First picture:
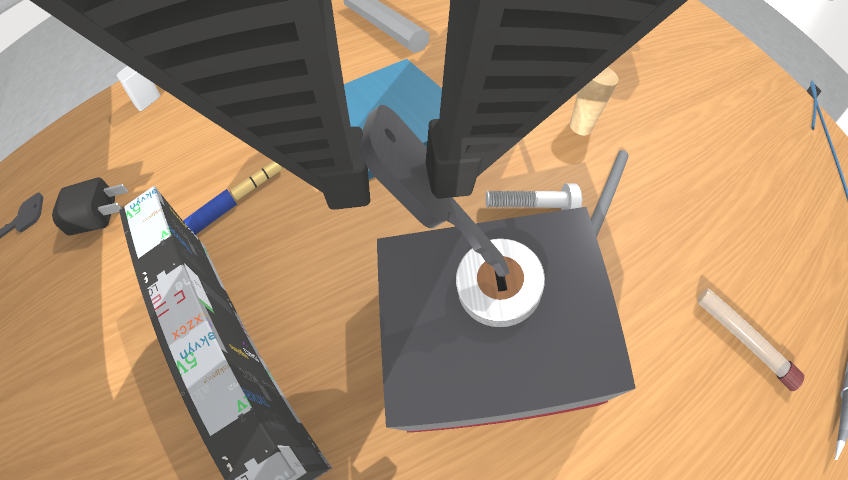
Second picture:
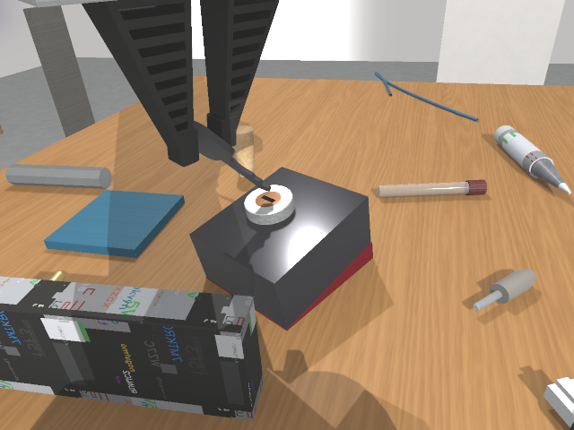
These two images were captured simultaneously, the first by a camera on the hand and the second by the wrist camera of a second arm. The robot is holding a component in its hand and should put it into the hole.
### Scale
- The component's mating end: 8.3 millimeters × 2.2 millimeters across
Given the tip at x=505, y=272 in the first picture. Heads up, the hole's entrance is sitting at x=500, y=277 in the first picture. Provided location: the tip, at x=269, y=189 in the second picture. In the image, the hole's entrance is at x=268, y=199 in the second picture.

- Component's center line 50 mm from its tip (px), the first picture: x=390, y=145
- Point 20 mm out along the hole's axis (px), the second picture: x=260, y=167
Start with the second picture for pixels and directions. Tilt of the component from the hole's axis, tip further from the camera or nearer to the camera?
Further
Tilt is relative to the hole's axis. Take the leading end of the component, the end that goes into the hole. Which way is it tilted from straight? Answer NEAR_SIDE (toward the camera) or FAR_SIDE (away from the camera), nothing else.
FAR_SIDE
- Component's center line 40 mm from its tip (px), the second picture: x=210, y=146
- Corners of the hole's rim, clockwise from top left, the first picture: x=493, y=264, x=502, y=263, x=507, y=290, x=498, y=291
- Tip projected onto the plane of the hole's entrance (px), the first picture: x=505, y=279
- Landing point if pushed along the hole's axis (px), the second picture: x=271, y=198
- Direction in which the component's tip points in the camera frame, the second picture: [0.68, 0.49, 0.54]
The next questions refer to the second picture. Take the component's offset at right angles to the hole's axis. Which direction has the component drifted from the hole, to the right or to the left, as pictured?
It has drifted to the right.
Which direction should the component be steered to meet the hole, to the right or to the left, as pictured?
It should be steered to the left.
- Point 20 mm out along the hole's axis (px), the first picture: x=501, y=246
